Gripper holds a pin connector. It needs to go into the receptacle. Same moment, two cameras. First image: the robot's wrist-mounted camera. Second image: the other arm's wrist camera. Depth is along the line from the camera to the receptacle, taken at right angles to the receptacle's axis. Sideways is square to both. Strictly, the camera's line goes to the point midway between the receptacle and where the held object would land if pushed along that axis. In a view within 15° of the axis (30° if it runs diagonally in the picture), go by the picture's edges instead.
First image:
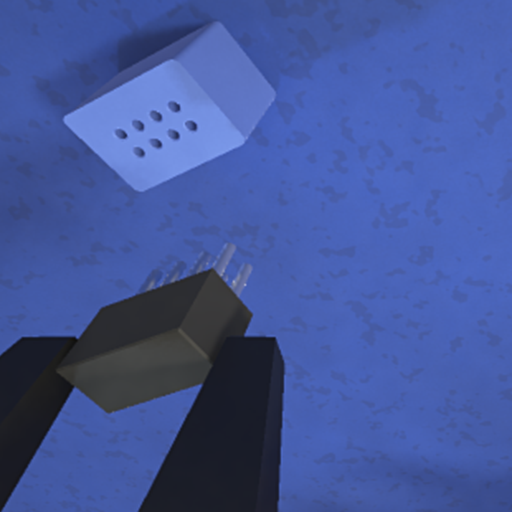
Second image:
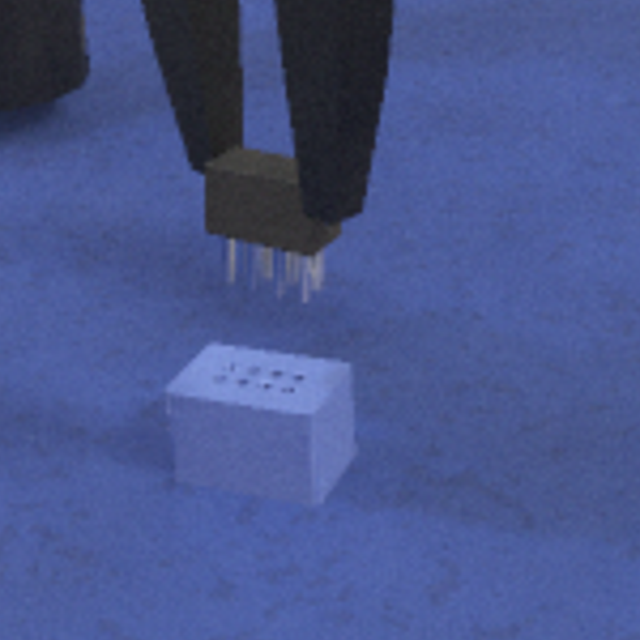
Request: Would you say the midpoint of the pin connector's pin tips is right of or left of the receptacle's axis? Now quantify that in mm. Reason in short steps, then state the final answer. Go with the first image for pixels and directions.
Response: Leading end at (201,270), receptacle at (155,130)
Gap along the axis ≈ 30.6 mm
Pushed straight in, it lands at (260,172)
Its miss has a component of 109.5 px right
Scale that way ≈ 4.96 px/mm
Offset = 109.5 / 4.96 = 22.1 mm
Answer: right, 22.1 mm

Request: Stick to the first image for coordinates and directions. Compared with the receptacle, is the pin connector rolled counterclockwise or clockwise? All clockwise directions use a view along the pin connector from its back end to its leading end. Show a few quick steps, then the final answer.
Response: Across its leading end, its midline runs from (190,256) to (213,283)
Matched to the receptacle, that would run from (188,257) to (214,282)
So it's rolled about 5° clockwise
Answer: clockwise

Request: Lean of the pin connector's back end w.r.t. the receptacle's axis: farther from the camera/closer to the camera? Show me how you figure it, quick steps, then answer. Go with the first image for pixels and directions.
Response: If it were straight, the pin connector would be seen about 51° from end-on
It's seen about 46° from end-on
Its back end leans 51 - 46 = 5° closer to the camera, so its leading end points farther from the camera
Answer: closer

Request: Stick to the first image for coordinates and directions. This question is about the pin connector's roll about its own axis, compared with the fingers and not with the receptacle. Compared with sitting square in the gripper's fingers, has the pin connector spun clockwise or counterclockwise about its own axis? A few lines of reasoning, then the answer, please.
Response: Across its leading end, its midline runs from (190,256) to (213,283)
Square in the fingers, that would run from (196,255) to (206,284)
So it's rolled about 21° counterclockwise
Answer: counterclockwise

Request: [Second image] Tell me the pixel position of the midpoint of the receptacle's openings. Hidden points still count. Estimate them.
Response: (258,377)

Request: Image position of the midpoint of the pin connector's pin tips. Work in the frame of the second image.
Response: (272,285)

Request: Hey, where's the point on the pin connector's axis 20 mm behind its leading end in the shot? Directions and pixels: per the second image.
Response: (273,179)

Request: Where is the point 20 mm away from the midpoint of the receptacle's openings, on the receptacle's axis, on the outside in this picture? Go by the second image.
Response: (251,287)

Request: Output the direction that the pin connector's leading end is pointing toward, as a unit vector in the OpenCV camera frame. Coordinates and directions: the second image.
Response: [-0.01, 0.95, 0.30]

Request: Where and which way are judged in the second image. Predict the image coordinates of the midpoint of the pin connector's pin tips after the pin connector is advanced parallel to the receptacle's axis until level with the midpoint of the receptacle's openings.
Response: (283,433)
